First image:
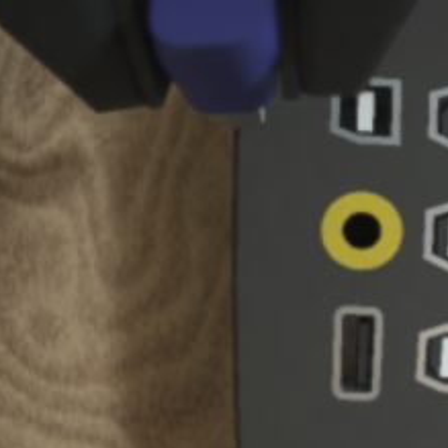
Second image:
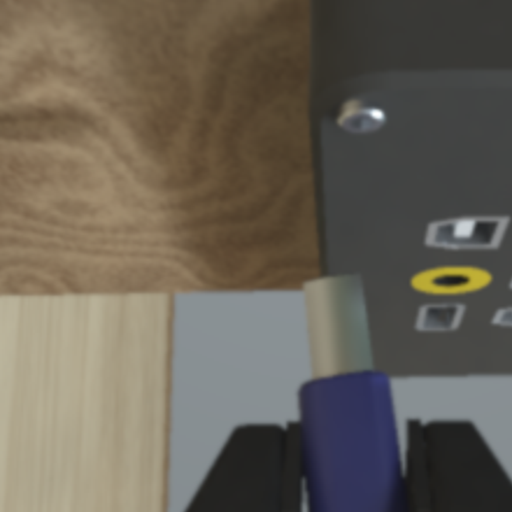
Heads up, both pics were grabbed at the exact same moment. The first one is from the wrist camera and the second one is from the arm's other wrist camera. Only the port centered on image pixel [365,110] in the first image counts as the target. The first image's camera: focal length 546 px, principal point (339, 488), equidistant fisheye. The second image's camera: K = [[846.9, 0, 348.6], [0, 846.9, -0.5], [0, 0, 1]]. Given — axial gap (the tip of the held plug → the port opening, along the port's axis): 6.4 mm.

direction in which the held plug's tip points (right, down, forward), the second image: [-0.13, -0.80, 0.59]
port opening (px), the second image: (465, 233)
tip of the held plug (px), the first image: (237, 103)
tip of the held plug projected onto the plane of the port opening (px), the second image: (331, 237)
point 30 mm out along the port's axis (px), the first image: (379, 36)
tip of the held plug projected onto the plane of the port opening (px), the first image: (245, 114)
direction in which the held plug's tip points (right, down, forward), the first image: [-0.11, -0.41, 0.91]
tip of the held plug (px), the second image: (331, 285)
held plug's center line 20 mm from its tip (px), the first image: (225, 55)
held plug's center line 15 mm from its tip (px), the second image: (346, 410)
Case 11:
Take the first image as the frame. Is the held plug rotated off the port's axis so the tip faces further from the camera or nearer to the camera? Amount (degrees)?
1° further
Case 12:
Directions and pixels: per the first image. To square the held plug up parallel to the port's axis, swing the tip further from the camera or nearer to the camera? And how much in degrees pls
1° nearer
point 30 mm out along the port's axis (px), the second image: (492, 490)
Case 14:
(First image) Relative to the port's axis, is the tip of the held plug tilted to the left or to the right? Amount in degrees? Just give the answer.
6° left
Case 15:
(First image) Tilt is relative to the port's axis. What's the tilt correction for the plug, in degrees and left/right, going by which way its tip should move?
6° right
